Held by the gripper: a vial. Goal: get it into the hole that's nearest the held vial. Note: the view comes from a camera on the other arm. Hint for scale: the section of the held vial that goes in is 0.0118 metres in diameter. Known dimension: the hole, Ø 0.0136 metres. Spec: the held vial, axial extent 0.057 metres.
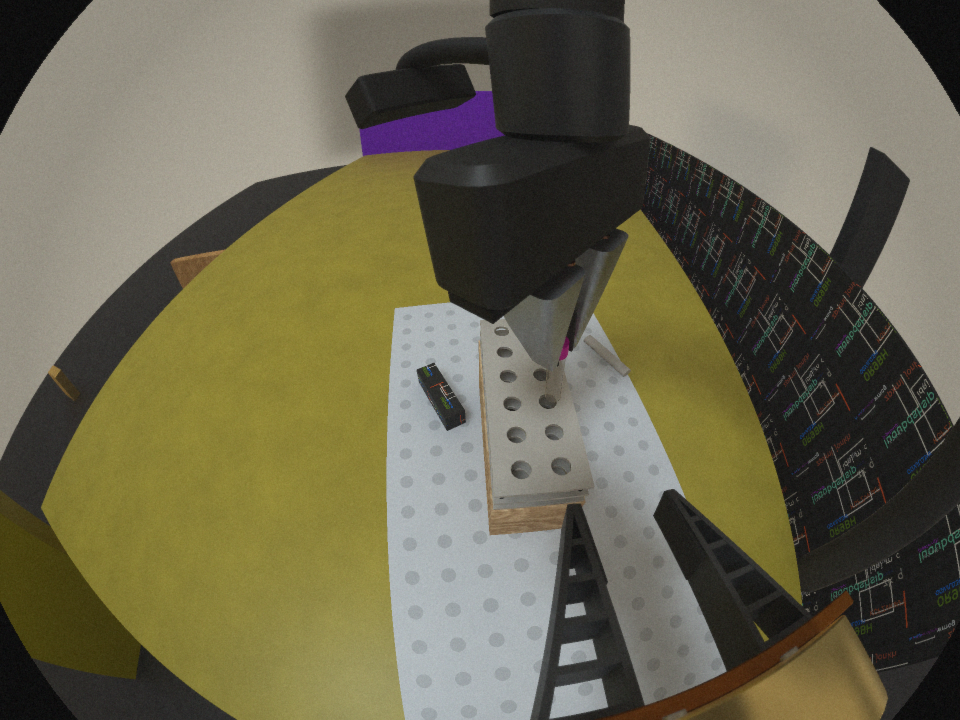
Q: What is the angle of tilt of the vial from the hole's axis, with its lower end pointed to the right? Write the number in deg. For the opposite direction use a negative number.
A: 5
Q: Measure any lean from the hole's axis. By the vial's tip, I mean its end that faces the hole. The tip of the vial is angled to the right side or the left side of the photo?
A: It is angled to the right side.
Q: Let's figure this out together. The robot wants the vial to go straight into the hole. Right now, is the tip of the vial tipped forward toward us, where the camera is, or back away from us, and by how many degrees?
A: Back away from us, 3 degrees.
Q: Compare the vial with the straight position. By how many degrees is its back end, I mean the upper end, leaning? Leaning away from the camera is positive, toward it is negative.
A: -3°
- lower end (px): (552, 396)
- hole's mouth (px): (547, 401)
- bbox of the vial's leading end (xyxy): [545, 390, 560, 402]
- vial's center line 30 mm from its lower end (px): (555, 370)
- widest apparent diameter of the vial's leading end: 14 px
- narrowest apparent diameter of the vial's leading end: 11 px
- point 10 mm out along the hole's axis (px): (549, 393)
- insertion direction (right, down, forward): [-0.01, 0.67, 0.74]
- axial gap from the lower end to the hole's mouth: 8.3 mm
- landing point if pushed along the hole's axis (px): (551, 403)
